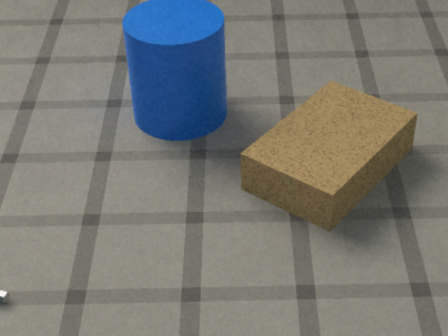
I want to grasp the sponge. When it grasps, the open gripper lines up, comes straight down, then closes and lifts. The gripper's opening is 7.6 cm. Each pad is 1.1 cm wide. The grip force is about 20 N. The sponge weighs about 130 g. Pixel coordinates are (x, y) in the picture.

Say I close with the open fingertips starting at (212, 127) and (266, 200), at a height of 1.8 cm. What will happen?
A finger catches its edge, and pushes it aside.
